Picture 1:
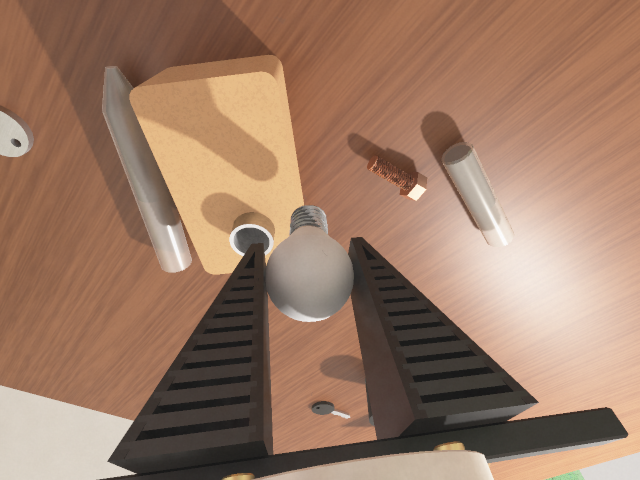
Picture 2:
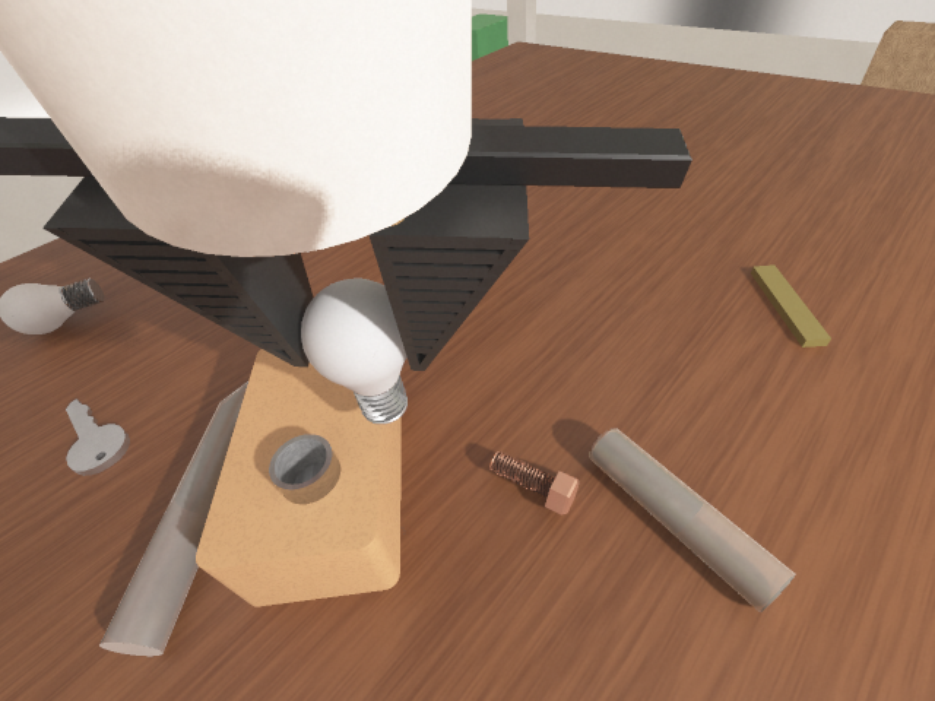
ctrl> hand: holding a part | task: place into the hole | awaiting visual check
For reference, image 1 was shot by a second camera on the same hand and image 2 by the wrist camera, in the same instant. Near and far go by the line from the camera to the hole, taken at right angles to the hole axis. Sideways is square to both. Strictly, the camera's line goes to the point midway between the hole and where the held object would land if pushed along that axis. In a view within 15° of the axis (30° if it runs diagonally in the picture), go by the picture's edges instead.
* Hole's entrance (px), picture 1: (251, 241)
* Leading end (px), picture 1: (308, 219)
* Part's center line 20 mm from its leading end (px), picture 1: (309, 253)
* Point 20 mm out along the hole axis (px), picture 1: (244, 275)
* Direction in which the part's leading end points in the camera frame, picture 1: [-0.04, -0.62, 0.78]
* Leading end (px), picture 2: (385, 406)
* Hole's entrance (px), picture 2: (300, 460)
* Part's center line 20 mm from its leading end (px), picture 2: (368, 361)
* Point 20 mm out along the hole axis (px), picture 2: (273, 419)
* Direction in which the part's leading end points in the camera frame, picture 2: [0.10, 0.69, 0.72]
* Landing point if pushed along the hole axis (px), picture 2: (388, 416)
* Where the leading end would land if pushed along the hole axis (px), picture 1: (308, 211)

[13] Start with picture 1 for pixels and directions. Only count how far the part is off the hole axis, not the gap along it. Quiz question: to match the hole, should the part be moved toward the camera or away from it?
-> Away from it

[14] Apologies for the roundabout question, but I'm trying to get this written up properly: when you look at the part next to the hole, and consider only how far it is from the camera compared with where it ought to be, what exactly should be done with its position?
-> Move it farther from the camera

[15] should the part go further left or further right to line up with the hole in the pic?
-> further left

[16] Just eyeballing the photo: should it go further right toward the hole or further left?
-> It should go further left.

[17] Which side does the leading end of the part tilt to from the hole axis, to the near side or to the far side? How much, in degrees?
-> 1° to the near side

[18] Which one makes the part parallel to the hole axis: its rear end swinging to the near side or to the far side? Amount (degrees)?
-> 1° to the near side

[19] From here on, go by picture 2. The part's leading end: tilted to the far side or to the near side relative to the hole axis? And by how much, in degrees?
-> 0°
